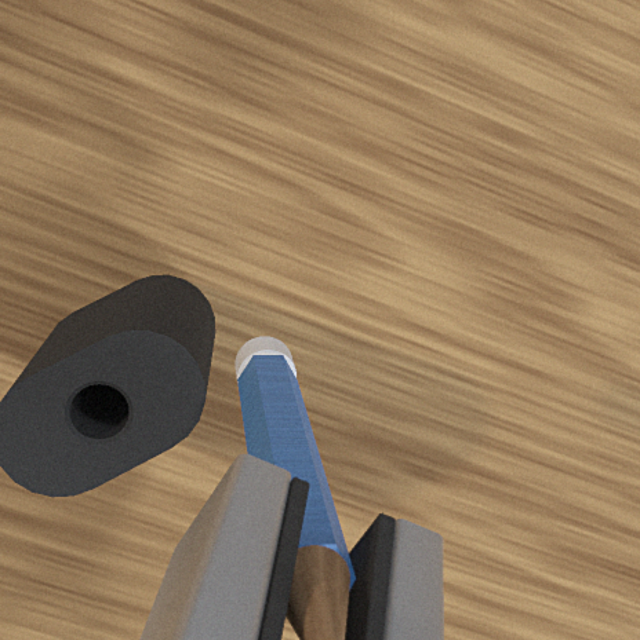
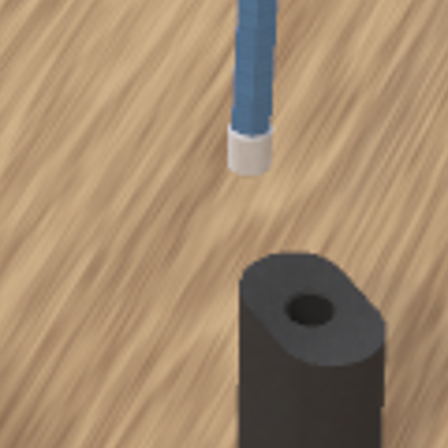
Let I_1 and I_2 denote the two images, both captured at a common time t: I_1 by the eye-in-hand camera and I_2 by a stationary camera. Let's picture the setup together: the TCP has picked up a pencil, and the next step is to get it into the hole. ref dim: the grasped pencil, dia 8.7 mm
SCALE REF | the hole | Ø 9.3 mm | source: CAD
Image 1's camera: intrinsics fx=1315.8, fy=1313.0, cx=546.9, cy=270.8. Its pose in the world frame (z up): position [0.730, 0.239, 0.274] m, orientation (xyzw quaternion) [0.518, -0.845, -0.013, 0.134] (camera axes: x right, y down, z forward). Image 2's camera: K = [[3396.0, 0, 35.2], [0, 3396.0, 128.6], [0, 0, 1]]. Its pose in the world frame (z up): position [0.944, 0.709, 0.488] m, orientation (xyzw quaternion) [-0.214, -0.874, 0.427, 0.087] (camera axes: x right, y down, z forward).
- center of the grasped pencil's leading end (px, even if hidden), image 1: [263, 361]
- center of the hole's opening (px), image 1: [99, 413]
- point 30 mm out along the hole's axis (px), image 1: [74, 469]
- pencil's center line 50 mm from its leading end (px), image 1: [287, 469]
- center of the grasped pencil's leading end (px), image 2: [249, 167]
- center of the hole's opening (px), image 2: [311, 307]
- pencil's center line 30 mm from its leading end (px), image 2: [255, 40]
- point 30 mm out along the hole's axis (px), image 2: [314, 186]
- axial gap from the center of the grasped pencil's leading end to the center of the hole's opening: 13.7 mm
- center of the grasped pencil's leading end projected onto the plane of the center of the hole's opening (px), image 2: [248, 221]
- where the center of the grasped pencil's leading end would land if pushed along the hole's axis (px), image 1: [263, 343]

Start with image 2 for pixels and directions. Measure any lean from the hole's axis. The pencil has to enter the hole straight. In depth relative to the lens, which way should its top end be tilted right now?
Toward the lens

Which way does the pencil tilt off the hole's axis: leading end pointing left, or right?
left

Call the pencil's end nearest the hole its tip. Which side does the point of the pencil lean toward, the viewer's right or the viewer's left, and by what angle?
The viewer's left, 1.8°

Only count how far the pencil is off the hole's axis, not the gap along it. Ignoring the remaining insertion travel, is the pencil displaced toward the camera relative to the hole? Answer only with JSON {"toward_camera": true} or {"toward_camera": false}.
{"toward_camera": false}

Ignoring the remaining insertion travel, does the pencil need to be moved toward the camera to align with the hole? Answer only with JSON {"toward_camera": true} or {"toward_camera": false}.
{"toward_camera": true}

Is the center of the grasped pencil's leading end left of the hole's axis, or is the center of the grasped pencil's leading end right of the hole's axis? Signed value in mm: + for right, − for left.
-12.5

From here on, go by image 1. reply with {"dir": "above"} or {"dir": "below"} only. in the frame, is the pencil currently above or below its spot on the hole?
{"dir": "above"}
